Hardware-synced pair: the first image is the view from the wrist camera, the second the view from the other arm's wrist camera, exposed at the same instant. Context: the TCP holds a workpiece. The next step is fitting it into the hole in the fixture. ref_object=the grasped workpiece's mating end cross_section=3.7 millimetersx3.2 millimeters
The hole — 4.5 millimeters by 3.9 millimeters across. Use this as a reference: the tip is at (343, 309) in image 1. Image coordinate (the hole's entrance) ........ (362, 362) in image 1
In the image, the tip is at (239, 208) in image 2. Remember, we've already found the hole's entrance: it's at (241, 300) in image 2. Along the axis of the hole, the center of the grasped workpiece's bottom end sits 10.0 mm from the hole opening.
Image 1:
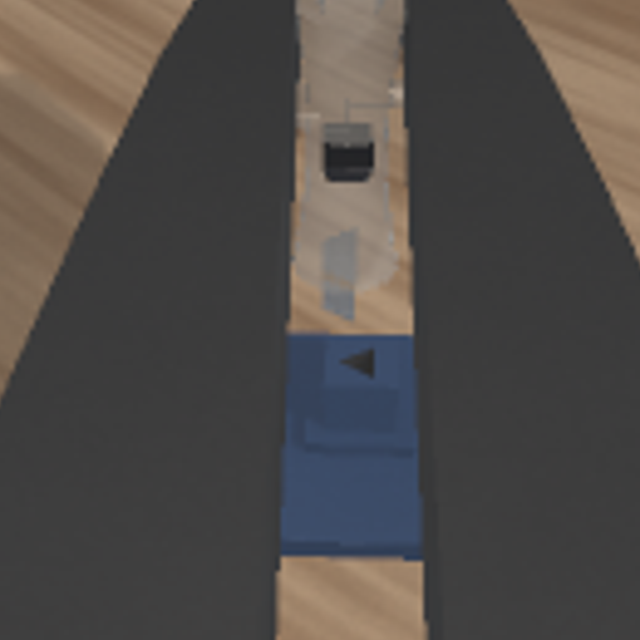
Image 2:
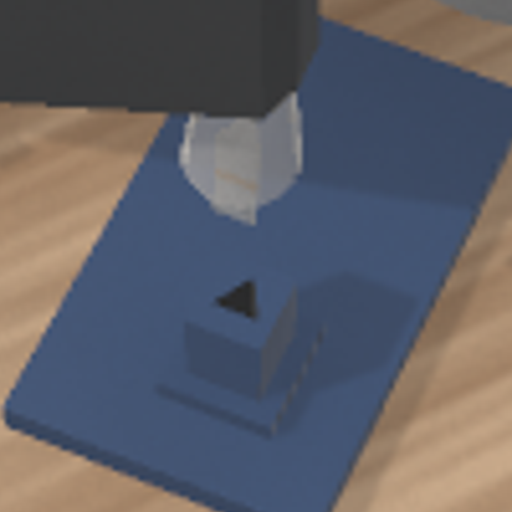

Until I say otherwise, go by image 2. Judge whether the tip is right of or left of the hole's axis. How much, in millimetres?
Left, 0.3 mm

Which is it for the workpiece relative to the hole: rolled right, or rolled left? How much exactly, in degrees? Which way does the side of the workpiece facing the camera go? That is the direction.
Hard to tell from this view: somewhere between 23.0° left and 9.0° right. A closer look or another angle would help.

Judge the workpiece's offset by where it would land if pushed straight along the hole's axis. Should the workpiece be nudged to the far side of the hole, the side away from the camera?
No

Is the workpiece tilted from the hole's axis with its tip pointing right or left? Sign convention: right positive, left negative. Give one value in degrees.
-1.7

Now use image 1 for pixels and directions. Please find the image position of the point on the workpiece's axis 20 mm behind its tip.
(347, 166)

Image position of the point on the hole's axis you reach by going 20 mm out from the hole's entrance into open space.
(363, 236)

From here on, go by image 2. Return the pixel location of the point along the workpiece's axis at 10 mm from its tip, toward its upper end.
(243, 132)

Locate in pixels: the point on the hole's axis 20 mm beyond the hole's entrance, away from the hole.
(243, 152)

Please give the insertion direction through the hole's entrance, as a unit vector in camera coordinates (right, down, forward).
[-0.01, 0.37, 0.93]

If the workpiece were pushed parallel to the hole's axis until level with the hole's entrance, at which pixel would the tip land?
(238, 278)

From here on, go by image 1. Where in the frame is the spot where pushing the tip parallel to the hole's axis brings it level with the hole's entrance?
(343, 369)
